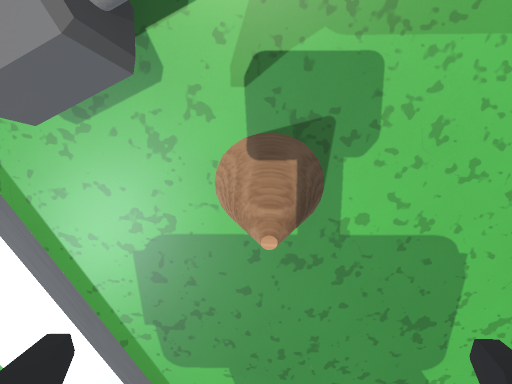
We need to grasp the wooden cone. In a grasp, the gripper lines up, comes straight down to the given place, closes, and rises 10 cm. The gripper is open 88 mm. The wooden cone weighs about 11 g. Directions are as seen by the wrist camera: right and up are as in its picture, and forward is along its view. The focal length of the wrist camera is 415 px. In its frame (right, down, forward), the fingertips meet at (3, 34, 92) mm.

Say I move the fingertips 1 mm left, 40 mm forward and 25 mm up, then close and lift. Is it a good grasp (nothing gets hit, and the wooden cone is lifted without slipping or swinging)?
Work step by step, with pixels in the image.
Open fingertips: (125, 218) and (403, 219)
Their height above the table: 25 mm
Way in: clear.
The fingers overlap it by 14 mm from their tips.
Width at the pads: 16 mm
Once gripped, the pads press on it about 25° from head-on.
Weight: about 11 g
Center of mass: (269, 198), 0 mm horizontally from the middle of where it's gripped
The pads can hold that.
Answer: Yes

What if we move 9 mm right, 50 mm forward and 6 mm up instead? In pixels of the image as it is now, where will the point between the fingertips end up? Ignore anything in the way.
(289, 273)

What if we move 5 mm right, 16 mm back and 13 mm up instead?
(299, 305)

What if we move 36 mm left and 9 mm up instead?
(105, 303)

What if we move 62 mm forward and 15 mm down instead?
(263, 324)
